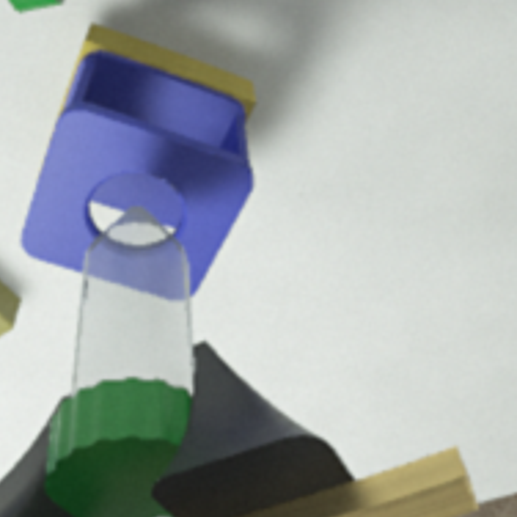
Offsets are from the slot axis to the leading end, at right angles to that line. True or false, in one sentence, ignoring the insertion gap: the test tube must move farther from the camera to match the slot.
True, it must move farther from the camera.

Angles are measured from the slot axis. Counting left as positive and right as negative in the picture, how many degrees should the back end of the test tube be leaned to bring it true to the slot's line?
3°

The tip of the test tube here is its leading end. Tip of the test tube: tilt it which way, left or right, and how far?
3° to the right

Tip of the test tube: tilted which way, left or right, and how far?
3° to the left

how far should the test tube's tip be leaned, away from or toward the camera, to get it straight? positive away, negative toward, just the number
-2°
